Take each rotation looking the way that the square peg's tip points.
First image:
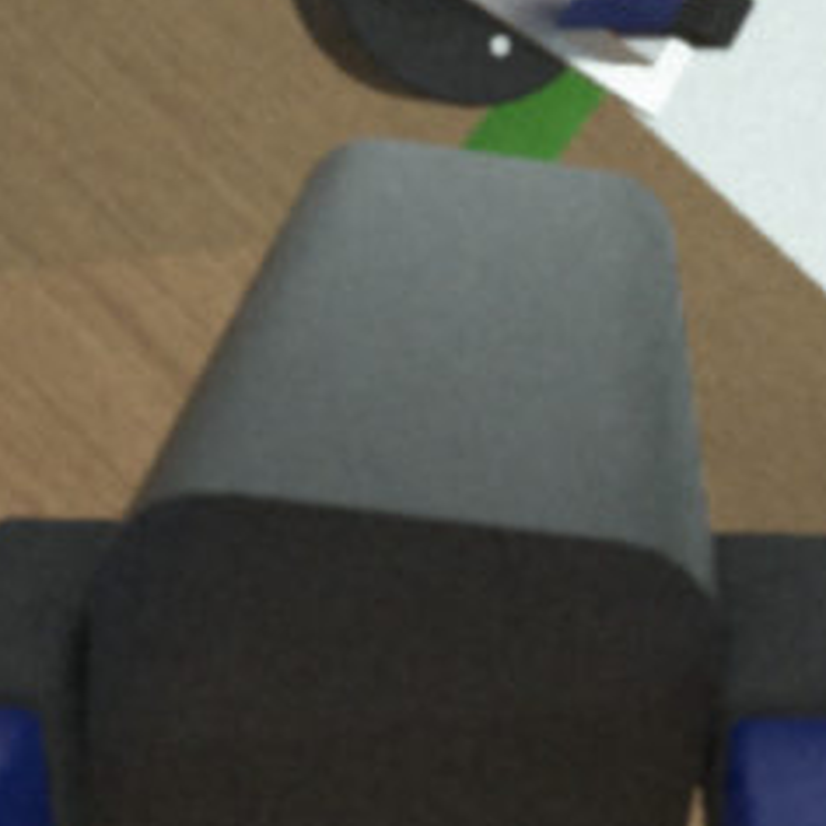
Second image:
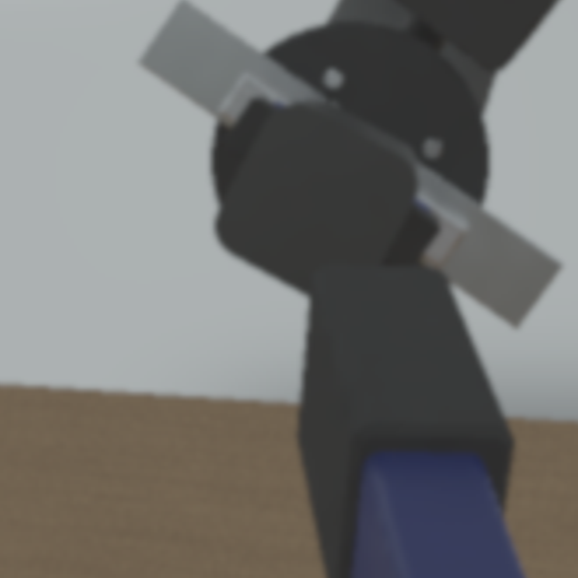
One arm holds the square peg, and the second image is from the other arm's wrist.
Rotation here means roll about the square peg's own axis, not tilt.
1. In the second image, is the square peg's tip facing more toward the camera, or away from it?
toward
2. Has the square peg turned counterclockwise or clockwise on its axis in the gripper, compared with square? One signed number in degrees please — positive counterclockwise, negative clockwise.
-7
